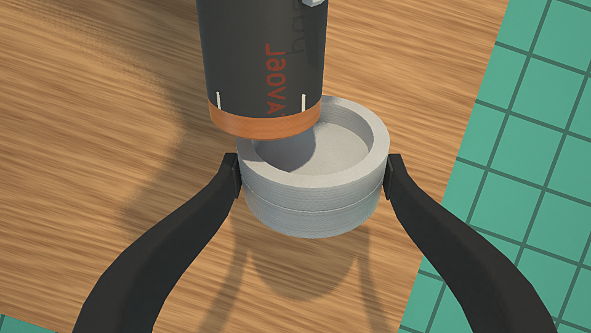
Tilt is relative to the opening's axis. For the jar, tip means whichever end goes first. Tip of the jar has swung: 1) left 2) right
1
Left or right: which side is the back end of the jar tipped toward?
Right
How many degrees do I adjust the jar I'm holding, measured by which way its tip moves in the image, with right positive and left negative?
3°
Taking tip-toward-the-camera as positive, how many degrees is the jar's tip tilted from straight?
5 degrees
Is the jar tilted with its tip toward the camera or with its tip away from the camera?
It's tilted 5° with its tip toward the camera.
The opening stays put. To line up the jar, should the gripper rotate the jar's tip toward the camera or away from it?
Rotate the tip 5° away from the camera.
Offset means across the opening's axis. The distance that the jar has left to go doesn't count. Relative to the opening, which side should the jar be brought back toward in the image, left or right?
Right
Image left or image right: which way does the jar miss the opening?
Image left
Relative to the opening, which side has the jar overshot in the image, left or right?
Left
